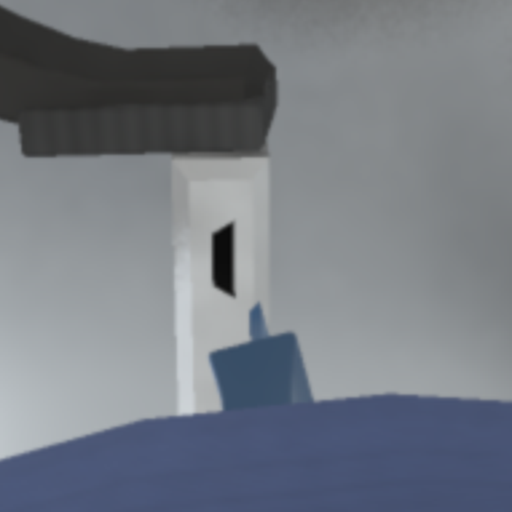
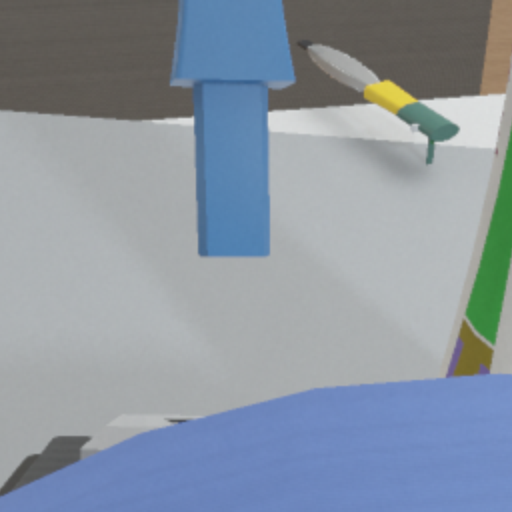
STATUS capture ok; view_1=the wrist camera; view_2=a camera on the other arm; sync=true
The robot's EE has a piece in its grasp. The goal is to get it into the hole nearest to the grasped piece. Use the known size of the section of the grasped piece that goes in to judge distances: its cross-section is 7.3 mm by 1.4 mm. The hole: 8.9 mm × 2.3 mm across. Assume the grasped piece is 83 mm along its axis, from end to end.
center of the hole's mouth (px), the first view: (223, 260)
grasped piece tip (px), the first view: (261, 332)
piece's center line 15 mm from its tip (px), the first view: (264, 387)
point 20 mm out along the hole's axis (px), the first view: (226, 323)
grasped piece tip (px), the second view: (235, 256)
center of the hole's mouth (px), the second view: (206, 421)
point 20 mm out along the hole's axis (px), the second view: (201, 217)
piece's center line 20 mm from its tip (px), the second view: (230, 43)
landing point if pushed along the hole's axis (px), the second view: (237, 415)
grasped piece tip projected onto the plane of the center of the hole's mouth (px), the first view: (256, 280)

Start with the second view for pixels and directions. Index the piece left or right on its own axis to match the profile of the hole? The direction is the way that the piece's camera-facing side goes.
left

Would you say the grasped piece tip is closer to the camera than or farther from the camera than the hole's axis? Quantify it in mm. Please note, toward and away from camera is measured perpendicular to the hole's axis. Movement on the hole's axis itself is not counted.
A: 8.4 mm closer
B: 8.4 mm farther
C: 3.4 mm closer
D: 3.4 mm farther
D

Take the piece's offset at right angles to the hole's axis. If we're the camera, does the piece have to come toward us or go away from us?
toward us
